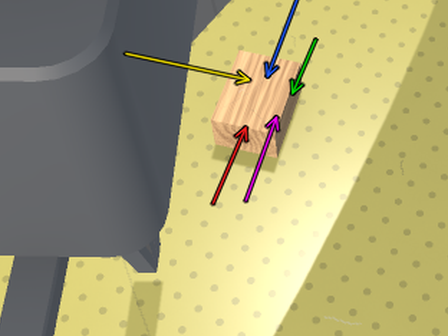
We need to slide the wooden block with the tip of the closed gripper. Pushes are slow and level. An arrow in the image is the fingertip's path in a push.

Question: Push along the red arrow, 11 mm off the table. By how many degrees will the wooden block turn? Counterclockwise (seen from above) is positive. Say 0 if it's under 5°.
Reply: 0
